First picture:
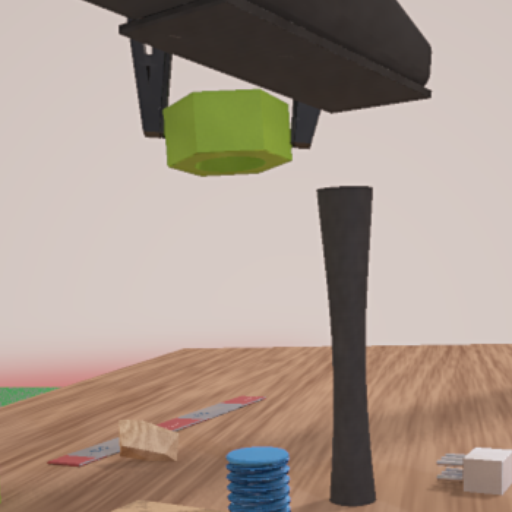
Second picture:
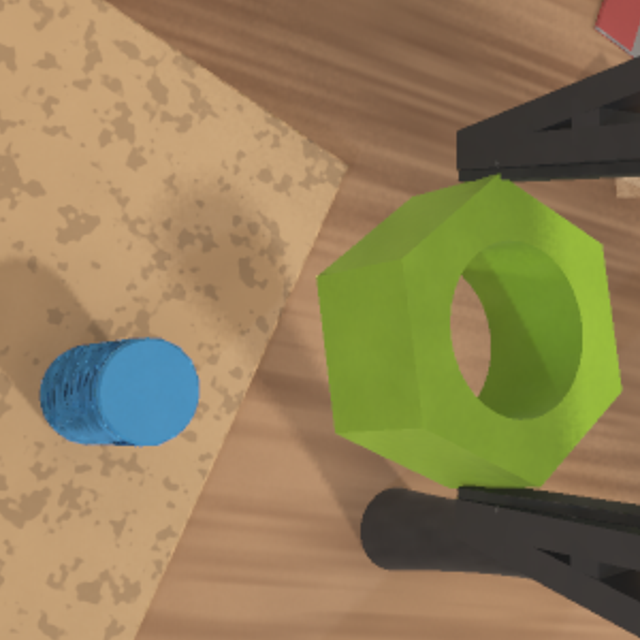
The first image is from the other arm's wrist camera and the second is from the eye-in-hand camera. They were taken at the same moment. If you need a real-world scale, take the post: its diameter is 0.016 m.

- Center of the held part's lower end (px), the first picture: (230, 164)
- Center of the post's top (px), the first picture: (257, 453)
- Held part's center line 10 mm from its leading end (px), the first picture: (227, 122)
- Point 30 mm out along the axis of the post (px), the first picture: (252, 331)
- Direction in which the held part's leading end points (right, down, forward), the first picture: [0.07, 1.00, 0.02]
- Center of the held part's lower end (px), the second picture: (428, 341)
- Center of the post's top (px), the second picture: (150, 391)
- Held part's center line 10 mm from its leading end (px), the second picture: (494, 332)
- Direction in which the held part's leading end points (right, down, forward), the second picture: [-0.67, 0.14, 0.73]
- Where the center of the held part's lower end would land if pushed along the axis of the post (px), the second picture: (153, 364)
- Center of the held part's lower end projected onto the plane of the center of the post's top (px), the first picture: (242, 453)
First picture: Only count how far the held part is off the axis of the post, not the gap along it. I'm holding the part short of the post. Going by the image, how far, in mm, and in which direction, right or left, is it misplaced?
3.7 mm, left
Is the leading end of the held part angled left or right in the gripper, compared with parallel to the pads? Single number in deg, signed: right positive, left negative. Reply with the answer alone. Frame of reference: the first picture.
+8
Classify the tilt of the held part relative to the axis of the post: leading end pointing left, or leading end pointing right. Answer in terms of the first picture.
Right
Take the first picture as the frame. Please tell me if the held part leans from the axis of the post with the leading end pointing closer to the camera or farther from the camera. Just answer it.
Closer
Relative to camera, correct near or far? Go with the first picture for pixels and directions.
Near
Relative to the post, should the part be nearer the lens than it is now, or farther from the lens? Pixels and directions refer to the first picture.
Nearer
